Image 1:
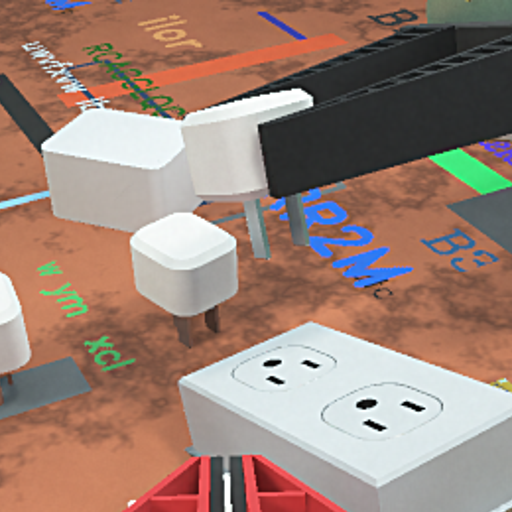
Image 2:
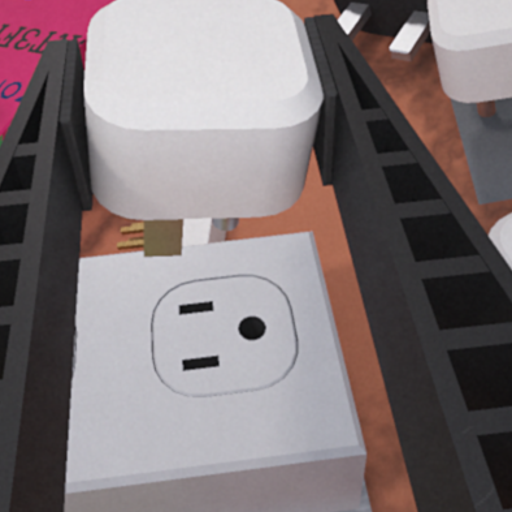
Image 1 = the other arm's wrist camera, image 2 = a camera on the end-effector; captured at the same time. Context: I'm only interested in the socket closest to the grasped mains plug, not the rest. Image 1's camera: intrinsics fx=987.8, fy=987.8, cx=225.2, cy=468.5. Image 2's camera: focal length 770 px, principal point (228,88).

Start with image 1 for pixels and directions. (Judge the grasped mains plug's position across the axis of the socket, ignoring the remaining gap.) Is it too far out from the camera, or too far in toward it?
Too far in toward the camera, 2.6 mm.
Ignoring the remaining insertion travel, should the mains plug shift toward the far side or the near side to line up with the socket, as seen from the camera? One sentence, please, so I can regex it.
It should shift toward the far side.
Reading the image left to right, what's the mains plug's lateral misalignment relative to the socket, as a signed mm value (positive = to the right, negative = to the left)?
+3.0 mm
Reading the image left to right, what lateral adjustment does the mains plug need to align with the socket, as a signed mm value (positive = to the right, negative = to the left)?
-3.0 mm
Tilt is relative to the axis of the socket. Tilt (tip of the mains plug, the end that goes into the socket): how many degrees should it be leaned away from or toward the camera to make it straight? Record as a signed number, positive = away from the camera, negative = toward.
7°
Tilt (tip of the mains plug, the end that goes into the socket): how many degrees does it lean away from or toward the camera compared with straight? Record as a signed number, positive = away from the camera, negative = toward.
-7°
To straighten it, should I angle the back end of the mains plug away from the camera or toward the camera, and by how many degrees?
Toward the camera, 7 degrees
